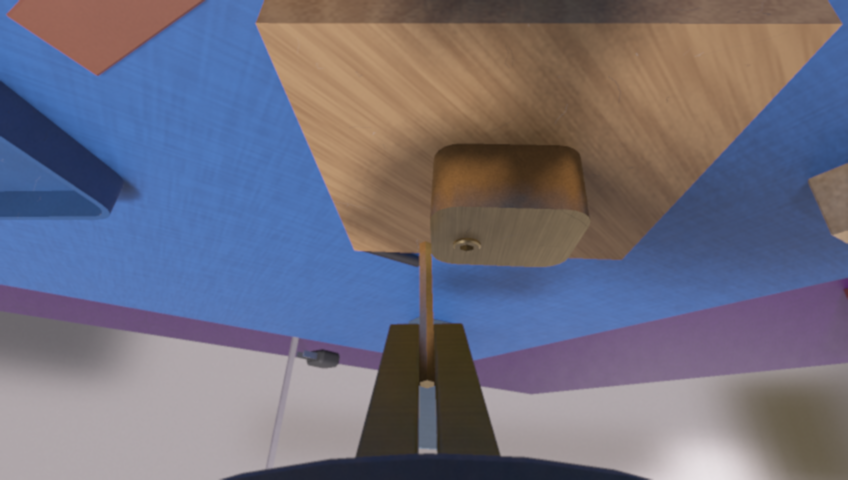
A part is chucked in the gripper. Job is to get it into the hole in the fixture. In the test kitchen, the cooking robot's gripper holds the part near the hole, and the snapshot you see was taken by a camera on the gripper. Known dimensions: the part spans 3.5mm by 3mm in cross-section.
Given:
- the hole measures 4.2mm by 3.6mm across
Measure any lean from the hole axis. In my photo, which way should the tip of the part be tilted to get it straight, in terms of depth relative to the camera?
Toward the camera
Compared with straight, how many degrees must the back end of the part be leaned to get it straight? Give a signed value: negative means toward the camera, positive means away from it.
+20°
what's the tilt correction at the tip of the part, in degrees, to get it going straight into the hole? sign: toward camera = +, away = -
+20°
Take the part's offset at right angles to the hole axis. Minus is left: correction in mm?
10.7 mm
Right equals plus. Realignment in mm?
10.7 mm
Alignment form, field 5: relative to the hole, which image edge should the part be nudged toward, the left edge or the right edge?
Right edge
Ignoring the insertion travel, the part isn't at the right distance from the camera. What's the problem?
It's too close to the camera.
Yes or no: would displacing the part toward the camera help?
No
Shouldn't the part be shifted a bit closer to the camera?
No
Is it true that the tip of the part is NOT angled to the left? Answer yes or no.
no
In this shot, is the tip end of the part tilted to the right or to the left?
It's tilted to the left.
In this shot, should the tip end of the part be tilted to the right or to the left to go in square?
It should be tilted to the right.
